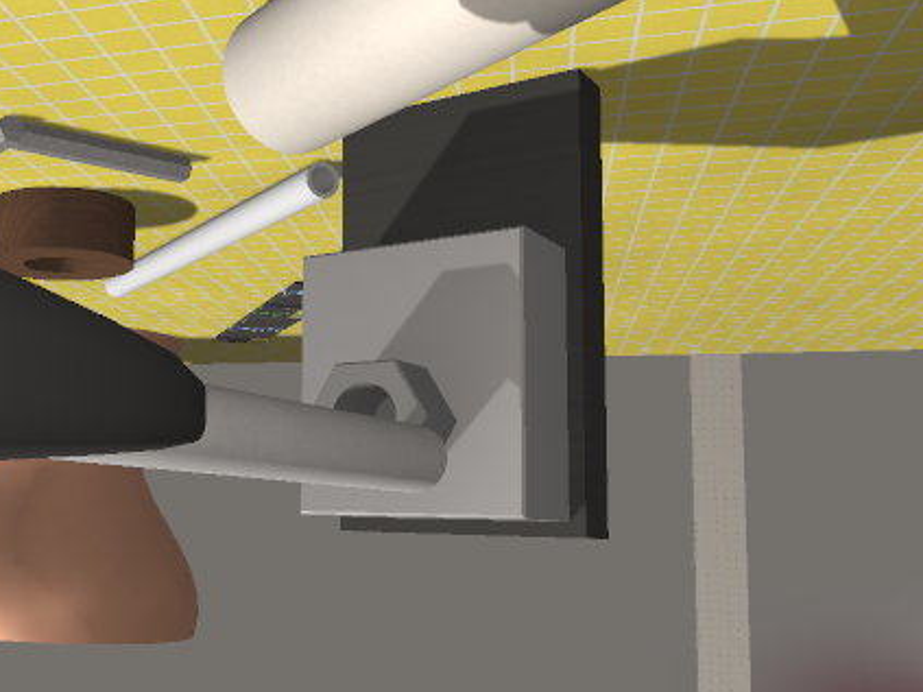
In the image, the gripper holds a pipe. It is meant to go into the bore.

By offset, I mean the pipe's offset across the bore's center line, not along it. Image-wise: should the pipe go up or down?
Up
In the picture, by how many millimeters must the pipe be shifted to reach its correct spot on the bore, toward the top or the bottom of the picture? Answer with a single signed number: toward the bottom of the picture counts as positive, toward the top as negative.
-4.9 mm
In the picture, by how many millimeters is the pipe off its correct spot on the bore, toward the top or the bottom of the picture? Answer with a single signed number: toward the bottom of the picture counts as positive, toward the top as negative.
+4.9 mm
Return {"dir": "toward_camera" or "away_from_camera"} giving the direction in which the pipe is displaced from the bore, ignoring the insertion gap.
{"dir": "toward_camera"}
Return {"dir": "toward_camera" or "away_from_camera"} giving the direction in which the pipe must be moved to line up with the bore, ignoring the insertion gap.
{"dir": "away_from_camera"}
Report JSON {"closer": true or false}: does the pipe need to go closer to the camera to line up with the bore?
{"closer": false}
